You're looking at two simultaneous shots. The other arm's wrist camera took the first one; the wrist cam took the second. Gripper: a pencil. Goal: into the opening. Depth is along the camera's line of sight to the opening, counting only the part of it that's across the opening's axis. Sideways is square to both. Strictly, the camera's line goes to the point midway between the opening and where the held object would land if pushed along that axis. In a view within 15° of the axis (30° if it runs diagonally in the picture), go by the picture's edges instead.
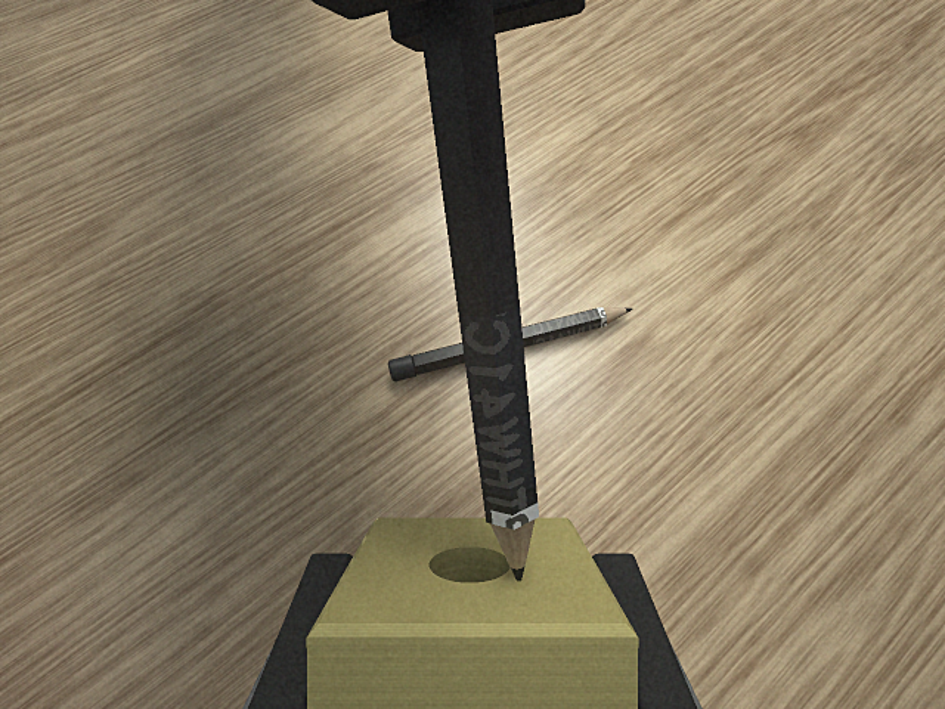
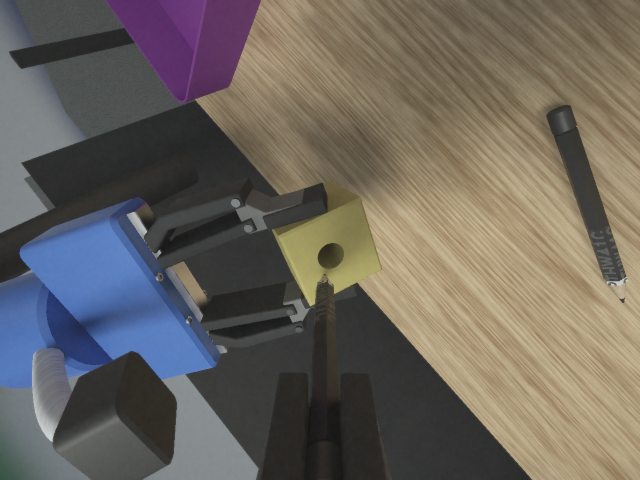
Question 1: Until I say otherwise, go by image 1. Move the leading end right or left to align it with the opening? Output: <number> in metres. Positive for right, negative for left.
-0.0089
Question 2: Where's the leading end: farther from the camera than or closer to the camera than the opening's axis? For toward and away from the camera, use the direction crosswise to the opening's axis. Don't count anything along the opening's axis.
Closer
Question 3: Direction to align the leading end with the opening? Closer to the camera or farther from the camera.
Farther
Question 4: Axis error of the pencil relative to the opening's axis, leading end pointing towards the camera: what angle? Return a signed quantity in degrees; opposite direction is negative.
-18
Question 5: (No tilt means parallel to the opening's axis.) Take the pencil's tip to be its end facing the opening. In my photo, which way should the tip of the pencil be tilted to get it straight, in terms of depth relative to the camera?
Toward the camera
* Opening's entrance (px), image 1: [469, 563]
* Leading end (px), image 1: [519, 579]
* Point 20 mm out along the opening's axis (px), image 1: [469, 457]
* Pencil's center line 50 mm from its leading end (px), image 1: [487, 297]
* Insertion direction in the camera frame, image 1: [0.00, 1.00, 0.01]
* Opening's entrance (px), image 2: [331, 256]
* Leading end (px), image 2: [324, 274]
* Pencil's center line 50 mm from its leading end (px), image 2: [324, 331]
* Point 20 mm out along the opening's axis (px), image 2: [345, 272]
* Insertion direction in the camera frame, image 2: [-0.32, -0.35, 0.88]
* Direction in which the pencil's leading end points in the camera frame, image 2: [0.02, -0.36, 0.93]
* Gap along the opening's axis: 0.0003 m
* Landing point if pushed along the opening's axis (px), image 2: [324, 274]
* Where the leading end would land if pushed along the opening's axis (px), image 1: [519, 581]
